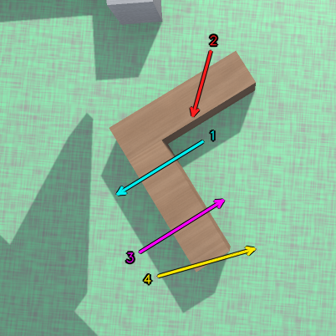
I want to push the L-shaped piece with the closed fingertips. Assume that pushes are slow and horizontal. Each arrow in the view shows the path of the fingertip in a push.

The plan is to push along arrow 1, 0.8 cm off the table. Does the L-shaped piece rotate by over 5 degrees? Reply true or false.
false
